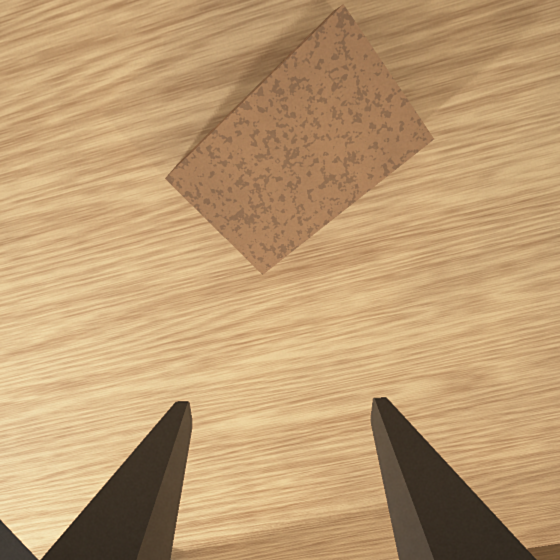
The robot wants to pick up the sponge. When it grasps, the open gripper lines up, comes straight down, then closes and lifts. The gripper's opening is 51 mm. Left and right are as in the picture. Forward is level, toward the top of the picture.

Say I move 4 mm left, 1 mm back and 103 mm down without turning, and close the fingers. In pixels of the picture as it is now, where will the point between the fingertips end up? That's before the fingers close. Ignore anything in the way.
(270, 257)

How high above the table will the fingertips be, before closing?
9 mm

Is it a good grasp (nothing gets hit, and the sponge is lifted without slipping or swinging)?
No

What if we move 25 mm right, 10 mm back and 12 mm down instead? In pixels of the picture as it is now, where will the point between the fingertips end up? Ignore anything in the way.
(359, 404)

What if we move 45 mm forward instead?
(281, 267)

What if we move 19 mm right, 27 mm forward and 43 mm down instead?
(334, 257)

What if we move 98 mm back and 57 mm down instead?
(279, 467)
